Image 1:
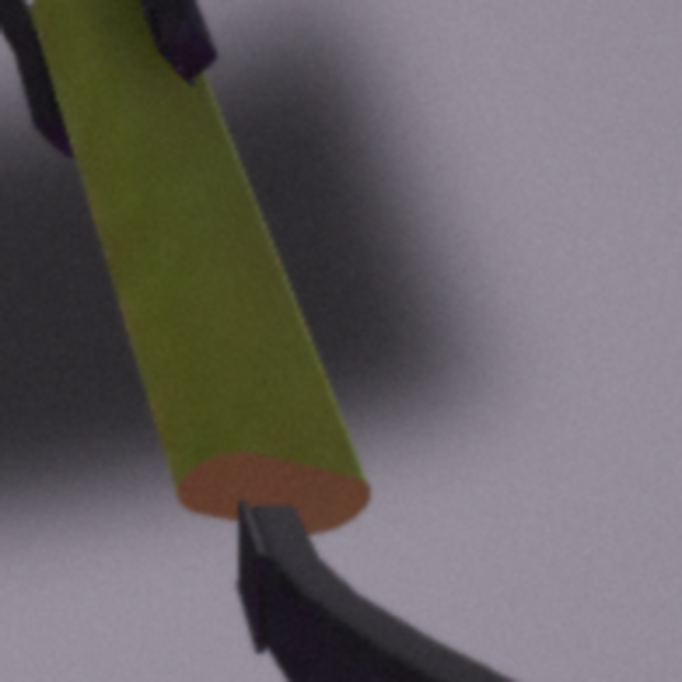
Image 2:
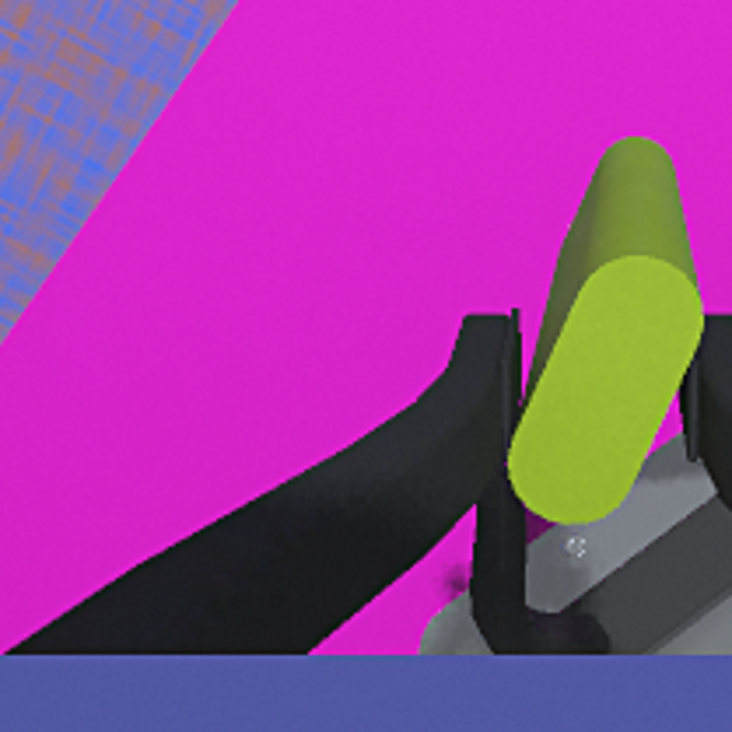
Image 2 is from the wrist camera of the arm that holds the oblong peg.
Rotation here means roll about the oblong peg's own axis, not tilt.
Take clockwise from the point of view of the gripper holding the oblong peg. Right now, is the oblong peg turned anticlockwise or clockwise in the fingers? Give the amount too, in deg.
24 deg clockwise

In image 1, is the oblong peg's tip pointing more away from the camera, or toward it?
Toward
